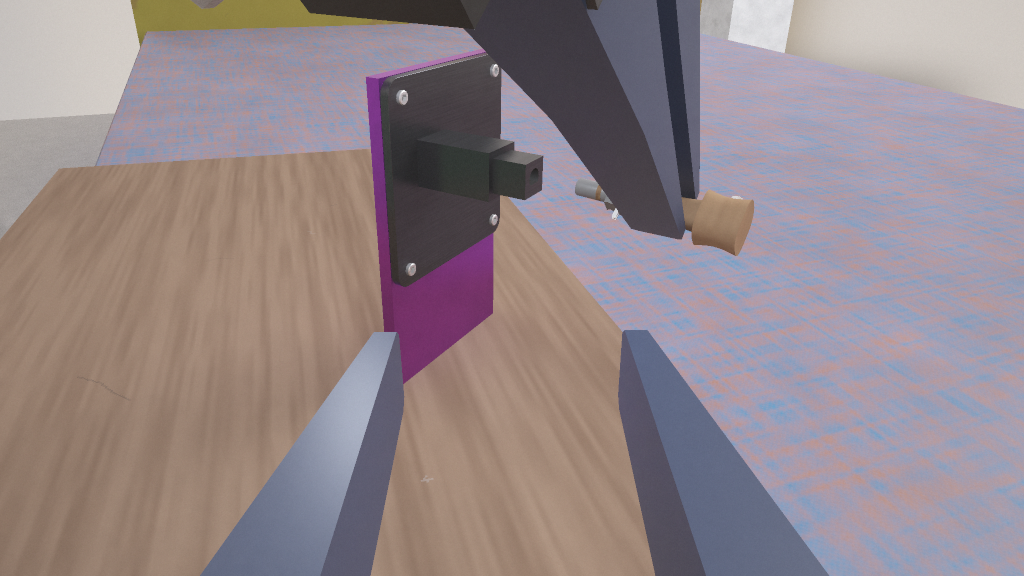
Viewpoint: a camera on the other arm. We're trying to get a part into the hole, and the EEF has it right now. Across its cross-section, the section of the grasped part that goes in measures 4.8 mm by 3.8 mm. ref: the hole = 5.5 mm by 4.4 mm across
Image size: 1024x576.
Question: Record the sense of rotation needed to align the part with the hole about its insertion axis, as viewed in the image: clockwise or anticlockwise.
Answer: clockwise
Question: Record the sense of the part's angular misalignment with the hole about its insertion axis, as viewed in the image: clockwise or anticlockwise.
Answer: anticlockwise
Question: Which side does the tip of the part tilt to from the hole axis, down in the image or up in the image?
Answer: up
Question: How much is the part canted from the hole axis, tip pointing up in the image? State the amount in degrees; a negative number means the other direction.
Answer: 3
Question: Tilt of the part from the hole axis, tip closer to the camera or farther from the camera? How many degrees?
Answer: 1° farther
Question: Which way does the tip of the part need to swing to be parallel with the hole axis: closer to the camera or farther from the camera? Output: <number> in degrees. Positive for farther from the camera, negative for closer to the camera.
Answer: -1
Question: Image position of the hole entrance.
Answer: (534, 177)
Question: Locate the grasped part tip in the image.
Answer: (578, 186)
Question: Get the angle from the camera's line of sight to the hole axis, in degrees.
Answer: 64
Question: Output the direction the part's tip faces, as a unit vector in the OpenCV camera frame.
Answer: [-0.85, -0.29, 0.45]
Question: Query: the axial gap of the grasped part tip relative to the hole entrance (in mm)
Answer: 13.9
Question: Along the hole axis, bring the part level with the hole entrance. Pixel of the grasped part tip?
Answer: (534, 177)
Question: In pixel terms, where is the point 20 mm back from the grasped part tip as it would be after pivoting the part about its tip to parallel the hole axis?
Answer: (648, 200)
